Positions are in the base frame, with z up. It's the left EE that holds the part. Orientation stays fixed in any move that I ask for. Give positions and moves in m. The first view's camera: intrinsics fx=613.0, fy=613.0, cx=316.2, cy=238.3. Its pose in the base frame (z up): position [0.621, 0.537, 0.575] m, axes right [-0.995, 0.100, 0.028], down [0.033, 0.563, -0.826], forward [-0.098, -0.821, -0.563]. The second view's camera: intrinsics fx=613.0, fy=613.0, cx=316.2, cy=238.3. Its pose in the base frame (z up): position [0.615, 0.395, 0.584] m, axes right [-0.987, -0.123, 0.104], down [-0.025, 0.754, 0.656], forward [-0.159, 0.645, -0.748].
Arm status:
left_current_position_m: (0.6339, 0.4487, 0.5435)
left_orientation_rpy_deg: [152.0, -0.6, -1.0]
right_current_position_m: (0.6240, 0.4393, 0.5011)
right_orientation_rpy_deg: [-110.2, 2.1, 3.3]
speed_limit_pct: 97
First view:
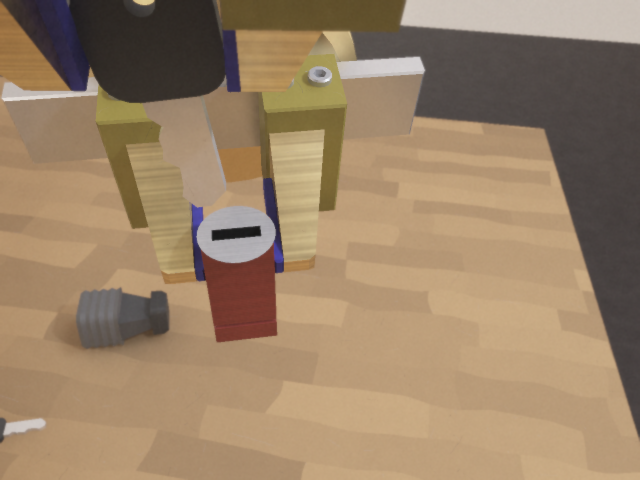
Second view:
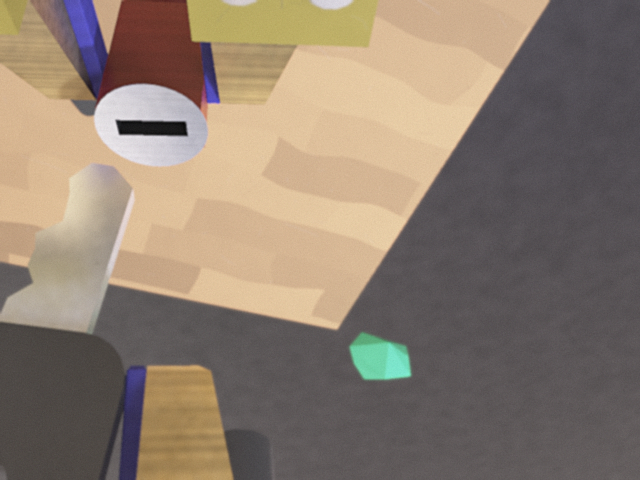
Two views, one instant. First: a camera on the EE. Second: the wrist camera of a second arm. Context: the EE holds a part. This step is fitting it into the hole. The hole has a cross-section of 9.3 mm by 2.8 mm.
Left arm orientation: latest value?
[152.0, -0.6, -1.0]
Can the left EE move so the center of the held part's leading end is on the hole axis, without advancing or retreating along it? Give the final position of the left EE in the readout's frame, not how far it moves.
(0.6289, 0.4489, 0.5436)
